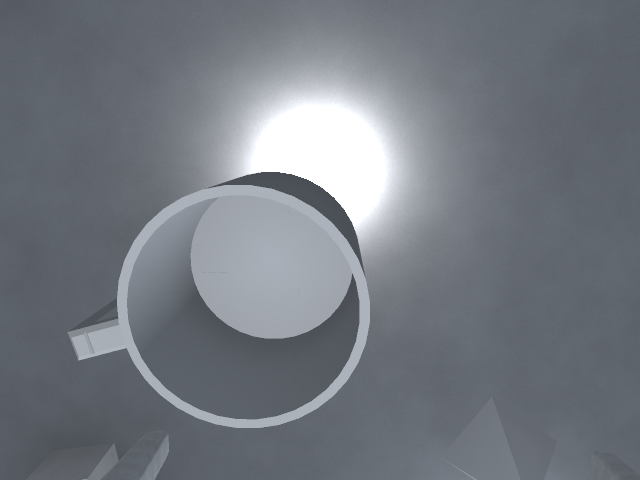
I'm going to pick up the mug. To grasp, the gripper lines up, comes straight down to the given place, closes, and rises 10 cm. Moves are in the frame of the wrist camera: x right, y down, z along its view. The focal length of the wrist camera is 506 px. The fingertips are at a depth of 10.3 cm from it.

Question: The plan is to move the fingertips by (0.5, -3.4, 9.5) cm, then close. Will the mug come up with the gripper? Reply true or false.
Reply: true

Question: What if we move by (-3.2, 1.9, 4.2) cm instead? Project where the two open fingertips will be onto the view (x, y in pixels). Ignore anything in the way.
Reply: (102, 451) and (399, 465)
